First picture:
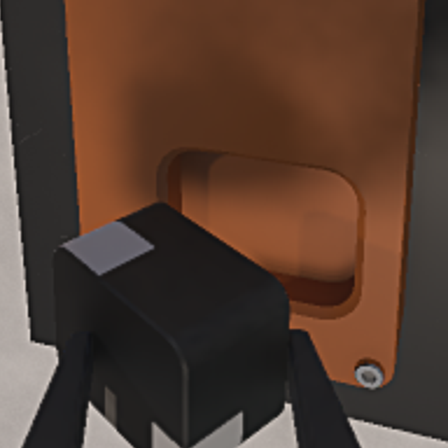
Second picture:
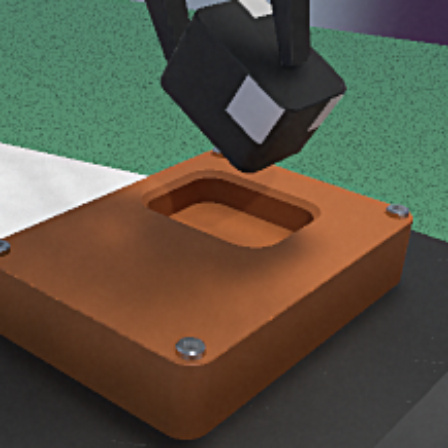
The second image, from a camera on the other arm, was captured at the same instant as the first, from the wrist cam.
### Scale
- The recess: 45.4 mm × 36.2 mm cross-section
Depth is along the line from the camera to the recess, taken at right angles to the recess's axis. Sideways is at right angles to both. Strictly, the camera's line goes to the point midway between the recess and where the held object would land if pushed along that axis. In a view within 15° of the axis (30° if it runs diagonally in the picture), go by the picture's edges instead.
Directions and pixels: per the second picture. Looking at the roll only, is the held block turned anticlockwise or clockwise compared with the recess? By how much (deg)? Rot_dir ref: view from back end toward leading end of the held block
1° clockwise
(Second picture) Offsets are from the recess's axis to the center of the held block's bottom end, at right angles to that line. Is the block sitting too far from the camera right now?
No
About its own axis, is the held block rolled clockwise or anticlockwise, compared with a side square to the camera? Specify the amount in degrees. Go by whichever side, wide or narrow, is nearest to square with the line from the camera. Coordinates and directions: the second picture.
23° clockwise
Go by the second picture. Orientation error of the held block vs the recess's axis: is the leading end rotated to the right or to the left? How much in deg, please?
23° left
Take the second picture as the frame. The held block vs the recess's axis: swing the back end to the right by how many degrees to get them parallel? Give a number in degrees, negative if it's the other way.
-23
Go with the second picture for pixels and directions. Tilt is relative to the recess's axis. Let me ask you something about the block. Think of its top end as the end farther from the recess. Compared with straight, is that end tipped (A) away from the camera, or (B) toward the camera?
B
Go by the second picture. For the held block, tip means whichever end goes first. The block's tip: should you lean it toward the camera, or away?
toward
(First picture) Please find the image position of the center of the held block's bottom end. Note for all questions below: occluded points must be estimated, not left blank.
(215, 302)
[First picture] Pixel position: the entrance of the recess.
(256, 233)
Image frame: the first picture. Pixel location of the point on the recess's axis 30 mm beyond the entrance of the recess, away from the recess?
(217, 318)
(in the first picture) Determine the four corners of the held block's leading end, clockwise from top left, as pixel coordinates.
(154, 195), (291, 287), (283, 420), (154, 313)
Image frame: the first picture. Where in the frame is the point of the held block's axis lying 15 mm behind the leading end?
(156, 336)
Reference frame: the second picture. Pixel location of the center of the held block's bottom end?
(231, 115)
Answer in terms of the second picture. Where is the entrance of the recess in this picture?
(230, 205)
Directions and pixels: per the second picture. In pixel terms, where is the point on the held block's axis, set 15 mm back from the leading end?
(255, 76)
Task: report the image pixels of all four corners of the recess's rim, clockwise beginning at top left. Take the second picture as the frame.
(137, 200), (208, 168), (324, 209), (256, 249)
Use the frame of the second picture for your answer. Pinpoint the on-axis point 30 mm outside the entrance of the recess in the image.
(238, 112)
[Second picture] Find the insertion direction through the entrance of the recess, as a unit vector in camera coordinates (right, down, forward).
[-0.04, 0.86, 0.51]
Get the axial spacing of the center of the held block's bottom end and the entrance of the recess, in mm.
30
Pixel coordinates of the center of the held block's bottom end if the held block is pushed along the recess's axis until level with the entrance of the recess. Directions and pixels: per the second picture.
(223, 209)
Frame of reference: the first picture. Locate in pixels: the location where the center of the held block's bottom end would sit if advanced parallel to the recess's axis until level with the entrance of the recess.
(255, 218)
